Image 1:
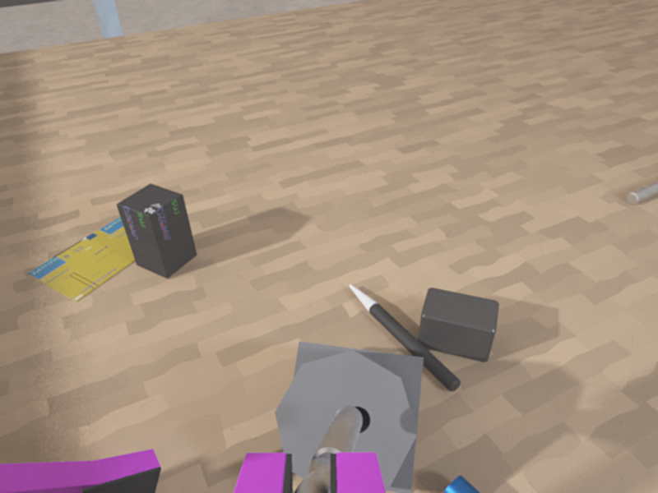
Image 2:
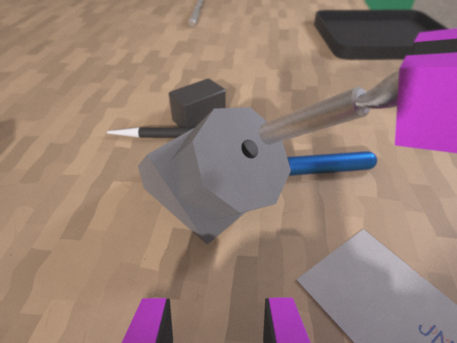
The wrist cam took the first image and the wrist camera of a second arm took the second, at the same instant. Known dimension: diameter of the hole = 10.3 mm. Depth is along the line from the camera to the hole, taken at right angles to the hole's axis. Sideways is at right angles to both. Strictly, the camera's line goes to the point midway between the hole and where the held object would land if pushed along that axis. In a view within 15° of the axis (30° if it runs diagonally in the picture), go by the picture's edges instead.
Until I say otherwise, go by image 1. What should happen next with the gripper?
Swing the held drill bit's back end 8° up in the image, pivoting on its leading end. Shift the held drill bit 2 mm right and 2 mm down in the image. Then guide it straight in.
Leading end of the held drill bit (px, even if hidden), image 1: (348, 419)
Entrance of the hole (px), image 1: (357, 419)
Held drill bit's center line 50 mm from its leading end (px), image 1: (328, 468)
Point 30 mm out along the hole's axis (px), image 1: (350, 429)
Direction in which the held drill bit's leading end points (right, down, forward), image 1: [0.15, 0.07, 0.99]
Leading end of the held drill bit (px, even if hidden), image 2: (266, 134)
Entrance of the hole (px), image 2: (249, 148)
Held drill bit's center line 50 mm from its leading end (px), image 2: (364, 100)
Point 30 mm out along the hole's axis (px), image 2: (285, 127)
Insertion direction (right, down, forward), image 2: [-0.46, 0.25, 0.85]
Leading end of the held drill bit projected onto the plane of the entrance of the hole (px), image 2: (245, 147)
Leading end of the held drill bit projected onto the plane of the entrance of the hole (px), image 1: (353, 413)
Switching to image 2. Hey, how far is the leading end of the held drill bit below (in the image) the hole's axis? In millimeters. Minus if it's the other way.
-2
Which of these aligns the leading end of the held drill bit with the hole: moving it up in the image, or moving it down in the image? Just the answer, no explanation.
Down
